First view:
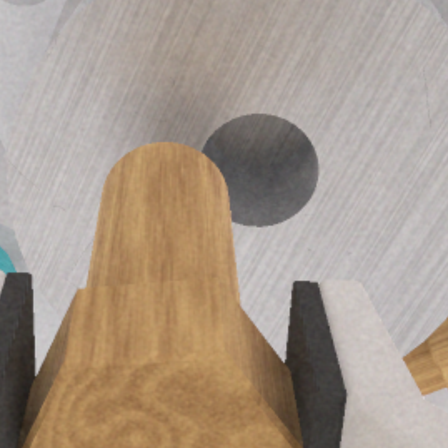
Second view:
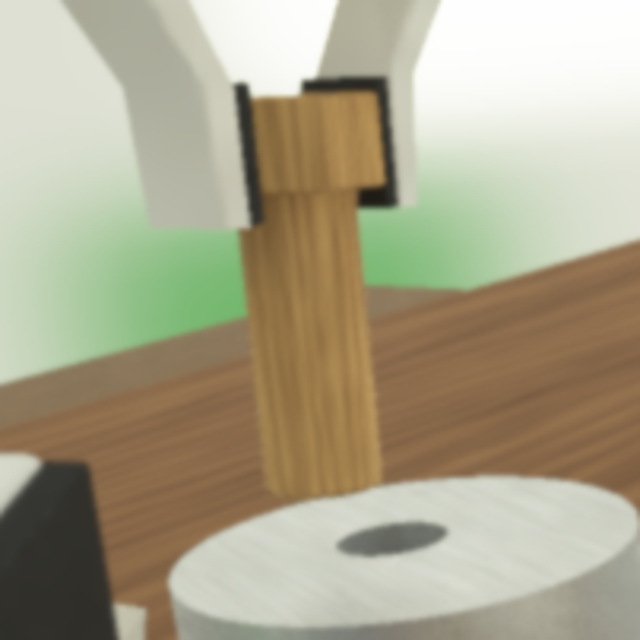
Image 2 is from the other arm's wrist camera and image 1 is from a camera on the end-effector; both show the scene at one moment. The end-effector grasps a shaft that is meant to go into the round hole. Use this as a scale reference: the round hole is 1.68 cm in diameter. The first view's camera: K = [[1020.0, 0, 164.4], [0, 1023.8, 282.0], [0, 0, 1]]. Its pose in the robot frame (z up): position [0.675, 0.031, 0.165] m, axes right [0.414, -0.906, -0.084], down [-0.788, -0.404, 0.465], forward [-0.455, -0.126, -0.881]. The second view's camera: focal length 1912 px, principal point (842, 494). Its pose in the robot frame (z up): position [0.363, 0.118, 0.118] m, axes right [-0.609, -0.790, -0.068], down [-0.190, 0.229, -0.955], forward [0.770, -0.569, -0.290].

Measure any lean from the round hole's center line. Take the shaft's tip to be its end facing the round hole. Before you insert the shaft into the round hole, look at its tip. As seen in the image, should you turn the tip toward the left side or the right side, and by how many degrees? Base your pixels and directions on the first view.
The right side, 4 degrees
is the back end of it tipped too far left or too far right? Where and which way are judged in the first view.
right
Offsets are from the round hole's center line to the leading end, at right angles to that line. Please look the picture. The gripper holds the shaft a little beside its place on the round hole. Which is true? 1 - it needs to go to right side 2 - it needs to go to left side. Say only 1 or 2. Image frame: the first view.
1
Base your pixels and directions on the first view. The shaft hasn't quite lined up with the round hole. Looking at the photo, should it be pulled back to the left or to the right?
It should be pulled back to the right.
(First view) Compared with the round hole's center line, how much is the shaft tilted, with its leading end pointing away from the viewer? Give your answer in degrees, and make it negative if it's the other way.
1
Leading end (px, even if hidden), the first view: (165, 199)
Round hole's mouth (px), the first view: (257, 171)
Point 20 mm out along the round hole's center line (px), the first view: (257, 232)
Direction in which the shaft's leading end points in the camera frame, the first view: [0.01, -0.46, 0.89]
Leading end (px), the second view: (325, 488)
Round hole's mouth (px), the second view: (392, 538)
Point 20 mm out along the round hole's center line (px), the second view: (374, 411)
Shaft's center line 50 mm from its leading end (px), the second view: (289, 139)
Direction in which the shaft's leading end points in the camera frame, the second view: [0.04, 0.97, 0.23]
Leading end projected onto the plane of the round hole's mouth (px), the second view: (336, 563)
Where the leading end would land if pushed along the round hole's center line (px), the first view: (172, 166)
